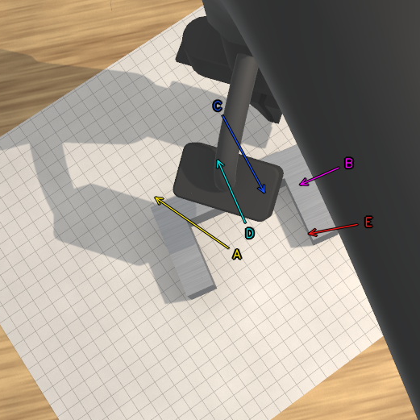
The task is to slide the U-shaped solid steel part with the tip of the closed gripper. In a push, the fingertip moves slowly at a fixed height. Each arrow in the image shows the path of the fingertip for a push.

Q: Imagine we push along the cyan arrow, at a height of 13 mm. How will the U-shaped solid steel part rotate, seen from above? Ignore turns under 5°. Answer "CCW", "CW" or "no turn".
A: no turn
